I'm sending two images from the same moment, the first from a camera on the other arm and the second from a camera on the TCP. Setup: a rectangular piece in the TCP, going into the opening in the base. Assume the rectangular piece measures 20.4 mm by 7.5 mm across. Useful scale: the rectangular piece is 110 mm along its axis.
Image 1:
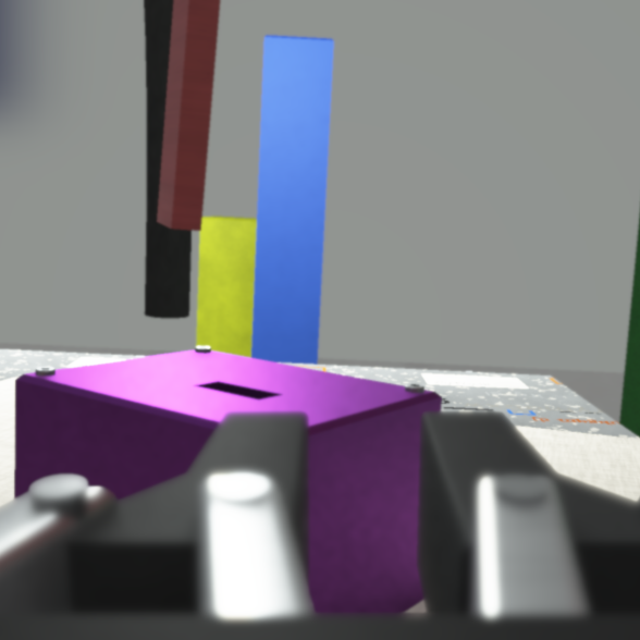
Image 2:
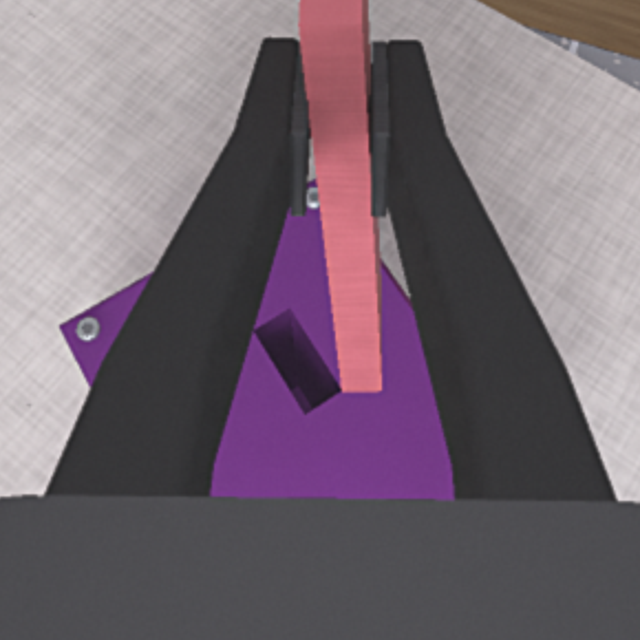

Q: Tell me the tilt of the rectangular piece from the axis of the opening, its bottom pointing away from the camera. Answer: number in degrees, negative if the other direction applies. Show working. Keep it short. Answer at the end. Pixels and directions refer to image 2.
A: Bottom at (362, 339)
50 mm back along its center line: (352, 207)
If it were straight, that would be at (364, 222)
The difference has a component of 16.6 px away from the camera
At about 5.72 px/mm, that's 16.6 / 5.72 = 2.9 mm
Its tail end leans asin(2.9 / 50) = 3° that way, so its bottom points towards the camera
Final answer: -3
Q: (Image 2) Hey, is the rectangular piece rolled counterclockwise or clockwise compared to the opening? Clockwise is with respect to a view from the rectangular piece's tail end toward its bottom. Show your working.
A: Across its bottom, its midline runs from (343, 339) to (382, 338)
Matched to the opening, that would run from (346, 349) to (378, 328)
So it's rolled about 34° clockwise
Final answer: Clockwise
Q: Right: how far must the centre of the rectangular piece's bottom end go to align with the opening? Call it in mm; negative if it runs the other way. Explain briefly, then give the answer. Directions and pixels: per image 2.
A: Bottom at (362, 339), opening at (297, 360)
Gap along the axis ≈ 41.1 mm
Pushed straight in, it lands at (361, 408)
Its miss has a component of 61.9 px right
Scale that way ≈ 4.52 px/mm
Offset = 61.9 / 4.52 = 13.7 mm
Final answer: -13.7
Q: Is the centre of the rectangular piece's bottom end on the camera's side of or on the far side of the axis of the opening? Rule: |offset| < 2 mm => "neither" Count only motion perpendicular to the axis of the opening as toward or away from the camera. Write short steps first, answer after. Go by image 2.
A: Image 2: bottom at (362, 339), opening at (297, 360)
Image 1: bottom at (178, 226), opening at (237, 390)
Let g be the gap along the axis, d the offset away from image 2's camera, and s the offset to the right in image 2
s ≈ 13.7 mm
In image 2 it looks 2.2 mm out along the axis: 0.34 g + 0.94 d - 0.07 s = 2.2
In image 1 it looks 41.6 mm out along the axis: 0.98 g - 0.19 d - 0.07 s = 41.6
Solving: g = 41.2 mm, d = -11.5 mm
Final answer: Camera's side
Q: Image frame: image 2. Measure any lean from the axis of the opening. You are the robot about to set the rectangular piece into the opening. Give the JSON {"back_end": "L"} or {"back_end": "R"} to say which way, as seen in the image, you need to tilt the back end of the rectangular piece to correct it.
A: {"back_end": "R"}
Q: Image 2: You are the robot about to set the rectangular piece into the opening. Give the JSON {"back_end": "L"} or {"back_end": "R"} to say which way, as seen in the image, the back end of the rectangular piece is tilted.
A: {"back_end": "L"}
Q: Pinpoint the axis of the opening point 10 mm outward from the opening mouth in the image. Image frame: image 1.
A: (239, 351)
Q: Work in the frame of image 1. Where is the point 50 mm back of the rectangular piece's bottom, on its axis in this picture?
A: (194, 24)
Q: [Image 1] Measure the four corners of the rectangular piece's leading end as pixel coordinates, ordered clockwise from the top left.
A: (156, 221), (184, 223), (201, 231), (171, 228)
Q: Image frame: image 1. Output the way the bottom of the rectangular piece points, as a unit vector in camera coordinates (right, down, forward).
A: [-0.11, 0.98, 0.17]
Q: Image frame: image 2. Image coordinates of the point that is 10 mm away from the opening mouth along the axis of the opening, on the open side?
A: (295, 343)
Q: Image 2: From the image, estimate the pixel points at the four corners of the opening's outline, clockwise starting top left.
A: (252, 330), (289, 307), (342, 390), (304, 415)
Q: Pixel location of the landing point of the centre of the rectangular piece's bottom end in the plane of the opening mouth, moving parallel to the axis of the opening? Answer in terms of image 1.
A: (173, 383)
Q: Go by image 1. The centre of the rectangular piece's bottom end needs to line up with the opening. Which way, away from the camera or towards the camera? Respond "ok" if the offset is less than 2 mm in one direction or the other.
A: Towards
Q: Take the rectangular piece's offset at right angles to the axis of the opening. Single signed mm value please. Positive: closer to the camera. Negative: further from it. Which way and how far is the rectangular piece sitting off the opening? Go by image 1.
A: -7.1
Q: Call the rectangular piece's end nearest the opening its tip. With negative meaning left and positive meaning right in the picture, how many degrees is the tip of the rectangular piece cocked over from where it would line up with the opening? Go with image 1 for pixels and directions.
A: -3°
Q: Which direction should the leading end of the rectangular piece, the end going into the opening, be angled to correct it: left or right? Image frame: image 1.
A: right
